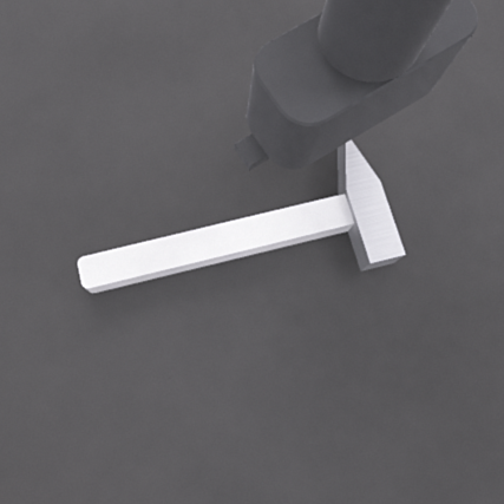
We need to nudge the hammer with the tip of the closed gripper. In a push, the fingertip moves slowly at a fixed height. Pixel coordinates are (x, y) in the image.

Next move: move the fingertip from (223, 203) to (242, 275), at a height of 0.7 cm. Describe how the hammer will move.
It slides, and turns counterclockwise by about 25° (seen from above).
